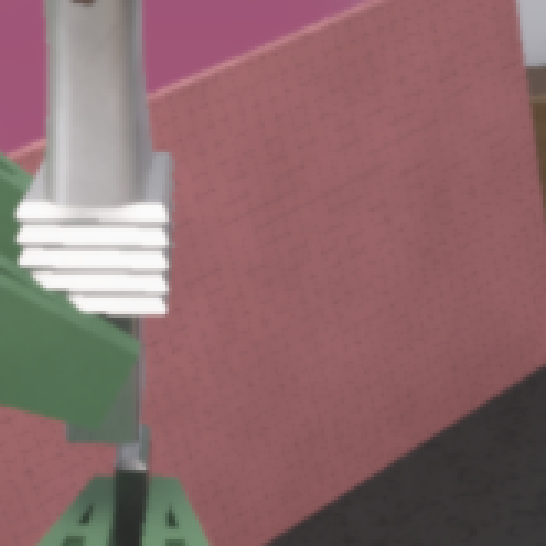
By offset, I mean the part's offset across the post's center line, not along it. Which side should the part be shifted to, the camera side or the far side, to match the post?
The far side, 4.0 mm.

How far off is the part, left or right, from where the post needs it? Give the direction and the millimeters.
3.8 mm left

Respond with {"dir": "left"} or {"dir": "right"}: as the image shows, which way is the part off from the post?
{"dir": "left"}
